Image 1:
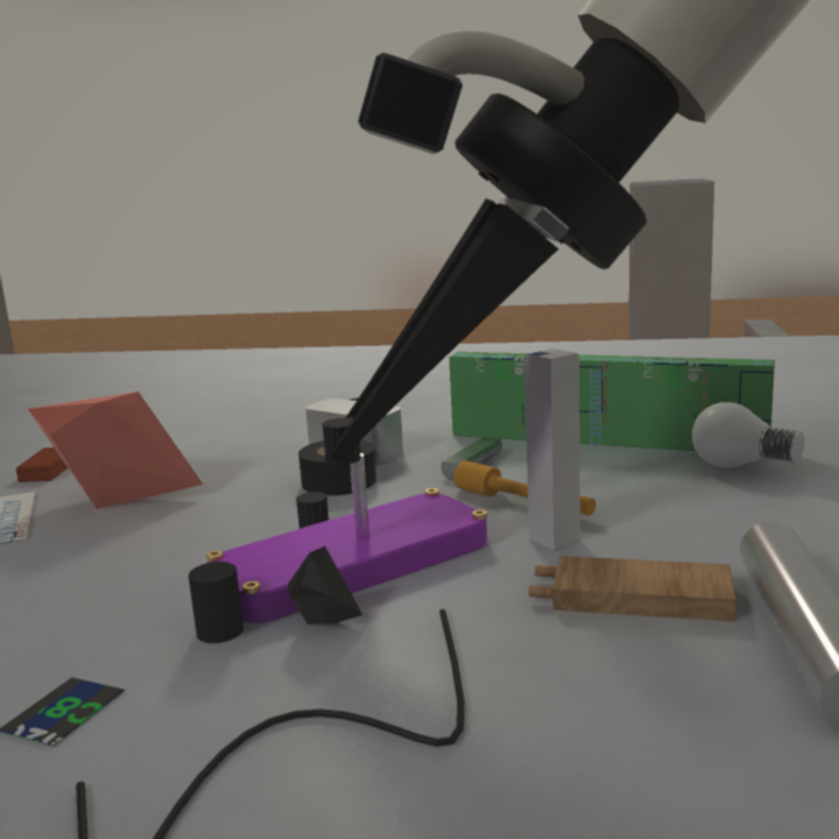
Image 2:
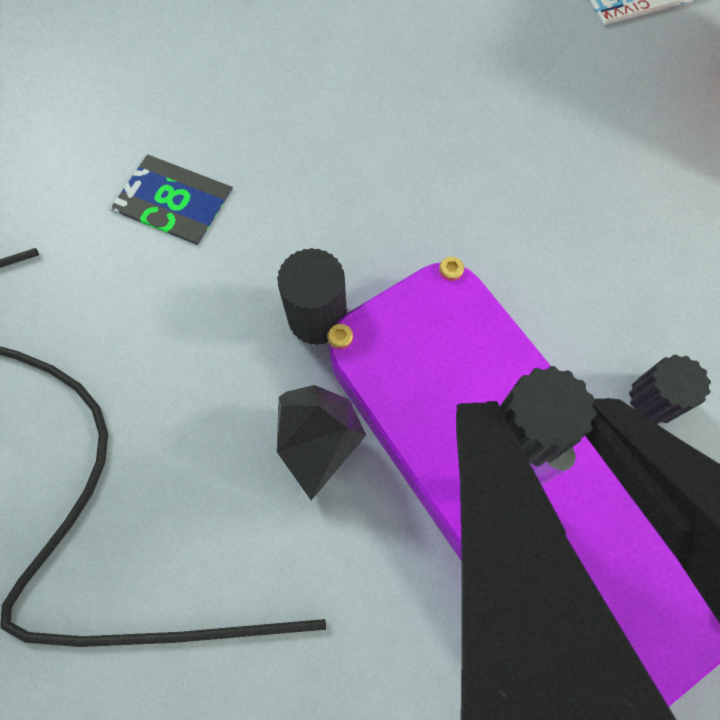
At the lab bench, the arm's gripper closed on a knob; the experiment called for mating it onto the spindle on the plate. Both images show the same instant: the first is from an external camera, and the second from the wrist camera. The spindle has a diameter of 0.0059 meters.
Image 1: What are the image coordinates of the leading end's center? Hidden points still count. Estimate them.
(343, 459)
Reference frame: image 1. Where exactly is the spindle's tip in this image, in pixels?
(356, 455)
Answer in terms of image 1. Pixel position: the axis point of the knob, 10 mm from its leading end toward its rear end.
(341, 436)
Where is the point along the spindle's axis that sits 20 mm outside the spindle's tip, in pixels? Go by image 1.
(352, 409)
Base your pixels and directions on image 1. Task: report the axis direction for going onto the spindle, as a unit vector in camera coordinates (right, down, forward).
[0.06, 0.96, 0.28]
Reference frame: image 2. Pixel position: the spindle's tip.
(560, 455)
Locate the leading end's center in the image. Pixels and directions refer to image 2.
(529, 429)
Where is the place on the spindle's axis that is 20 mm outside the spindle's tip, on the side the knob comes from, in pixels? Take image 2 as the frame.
(596, 429)
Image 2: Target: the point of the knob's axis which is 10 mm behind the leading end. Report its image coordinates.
(543, 415)
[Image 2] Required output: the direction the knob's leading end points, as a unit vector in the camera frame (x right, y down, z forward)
[0.00, 0.35, 0.94]
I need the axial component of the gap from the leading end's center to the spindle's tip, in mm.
0 mm
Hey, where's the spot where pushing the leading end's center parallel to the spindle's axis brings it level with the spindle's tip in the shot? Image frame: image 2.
(529, 429)
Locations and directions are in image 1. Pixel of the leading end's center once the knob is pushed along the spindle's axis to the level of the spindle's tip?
(343, 460)
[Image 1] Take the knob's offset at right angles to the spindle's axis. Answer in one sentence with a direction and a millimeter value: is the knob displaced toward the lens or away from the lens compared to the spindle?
It is displaced 5 mm toward the lens.
